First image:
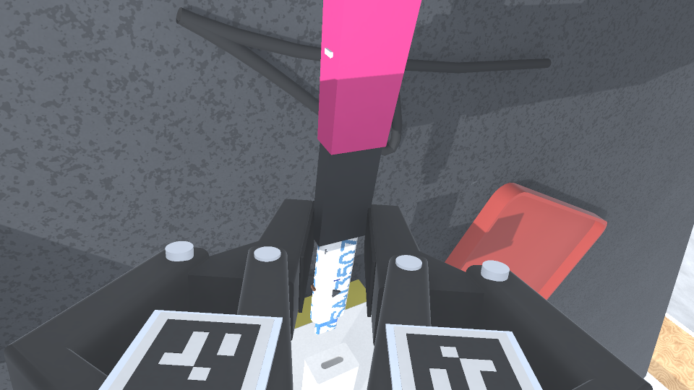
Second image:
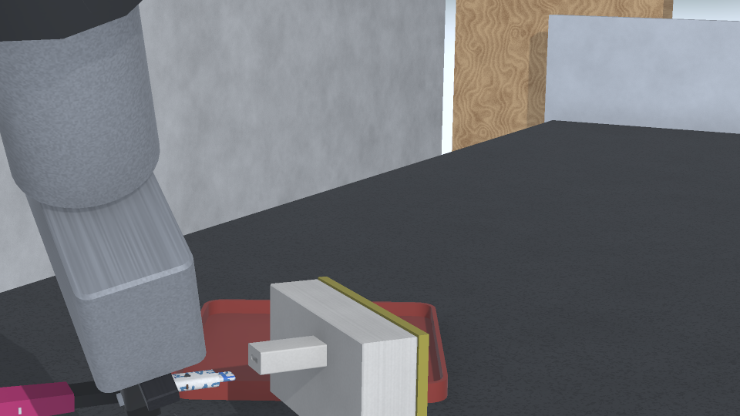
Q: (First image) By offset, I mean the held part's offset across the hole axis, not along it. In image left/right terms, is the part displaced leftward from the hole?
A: Yes
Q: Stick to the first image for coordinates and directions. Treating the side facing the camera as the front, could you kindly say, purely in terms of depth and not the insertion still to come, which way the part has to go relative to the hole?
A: Toward the front
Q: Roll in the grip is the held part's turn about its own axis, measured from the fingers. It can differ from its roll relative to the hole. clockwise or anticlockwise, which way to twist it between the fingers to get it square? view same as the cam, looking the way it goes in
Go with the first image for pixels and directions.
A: clockwise
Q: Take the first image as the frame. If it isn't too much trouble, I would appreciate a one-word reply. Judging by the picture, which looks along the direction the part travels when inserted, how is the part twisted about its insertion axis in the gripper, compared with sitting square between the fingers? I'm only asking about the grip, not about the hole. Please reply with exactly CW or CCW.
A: CCW
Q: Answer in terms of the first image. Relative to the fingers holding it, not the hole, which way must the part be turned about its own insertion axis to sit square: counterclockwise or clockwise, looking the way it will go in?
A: Clockwise
